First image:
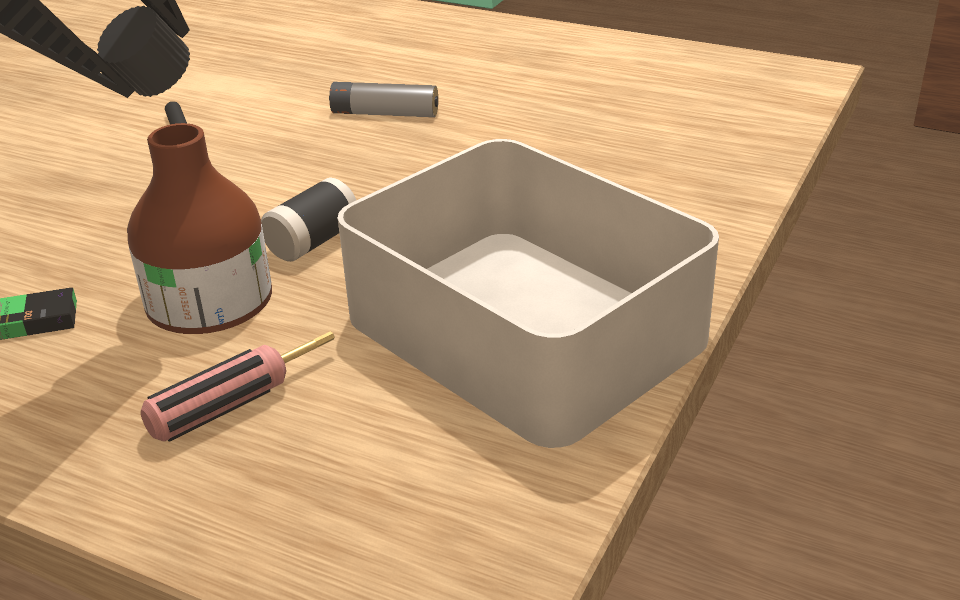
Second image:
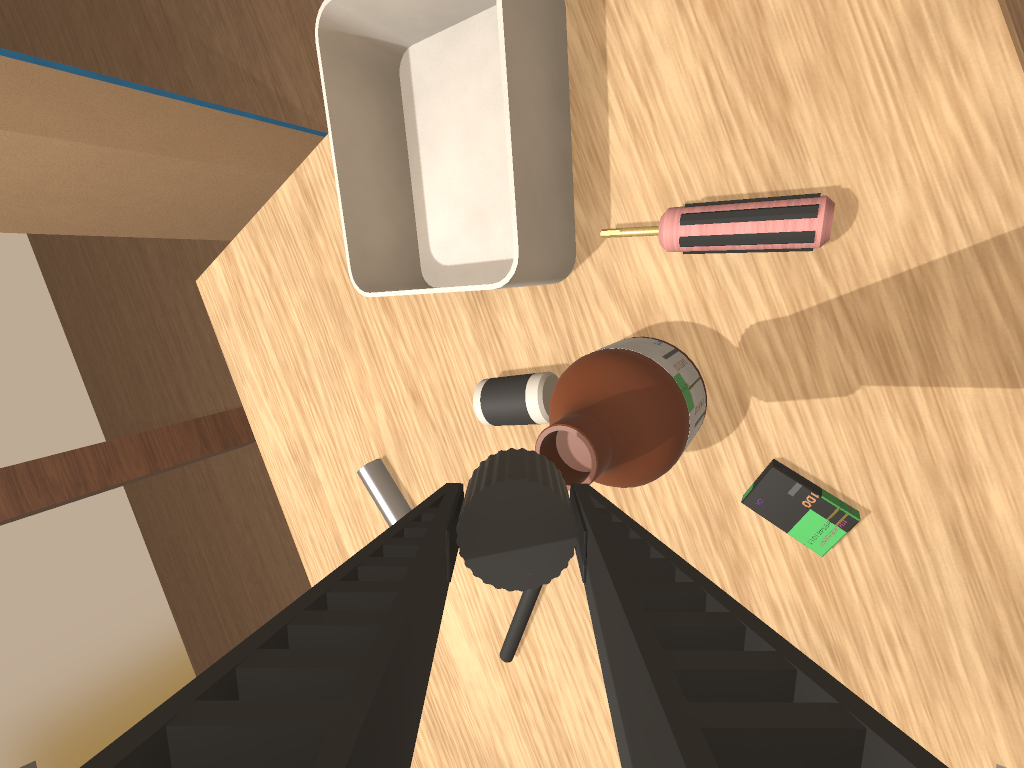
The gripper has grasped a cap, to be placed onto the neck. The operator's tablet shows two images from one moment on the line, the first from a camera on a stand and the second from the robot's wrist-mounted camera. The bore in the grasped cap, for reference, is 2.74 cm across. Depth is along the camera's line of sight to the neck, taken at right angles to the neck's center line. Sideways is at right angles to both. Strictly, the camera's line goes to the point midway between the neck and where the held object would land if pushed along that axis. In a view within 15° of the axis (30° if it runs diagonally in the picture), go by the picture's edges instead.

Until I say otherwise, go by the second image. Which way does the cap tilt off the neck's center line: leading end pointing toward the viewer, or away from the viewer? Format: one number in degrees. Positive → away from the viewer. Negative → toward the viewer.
27
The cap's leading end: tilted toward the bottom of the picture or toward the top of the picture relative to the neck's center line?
up
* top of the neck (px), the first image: (175, 134)
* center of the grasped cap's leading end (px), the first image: (161, 68)
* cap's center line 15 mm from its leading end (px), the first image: (140, 47)
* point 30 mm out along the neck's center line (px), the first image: (163, 75)
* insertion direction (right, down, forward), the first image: [0.03, 0.82, 0.57]
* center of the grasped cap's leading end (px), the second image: (516, 496)
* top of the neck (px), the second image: (564, 458)
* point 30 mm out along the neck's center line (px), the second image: (521, 491)
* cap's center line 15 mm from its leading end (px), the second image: (516, 519)
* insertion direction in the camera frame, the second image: [0.54, -0.21, 0.82]
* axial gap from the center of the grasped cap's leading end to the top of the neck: 33 mm
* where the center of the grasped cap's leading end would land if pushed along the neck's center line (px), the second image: (565, 457)
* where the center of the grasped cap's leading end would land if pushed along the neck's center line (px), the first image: (174, 135)
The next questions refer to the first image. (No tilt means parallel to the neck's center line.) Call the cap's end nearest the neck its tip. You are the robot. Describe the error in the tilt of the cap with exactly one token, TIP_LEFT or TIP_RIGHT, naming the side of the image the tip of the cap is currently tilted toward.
TIP_RIGHT
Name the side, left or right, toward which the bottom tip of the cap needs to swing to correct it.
left
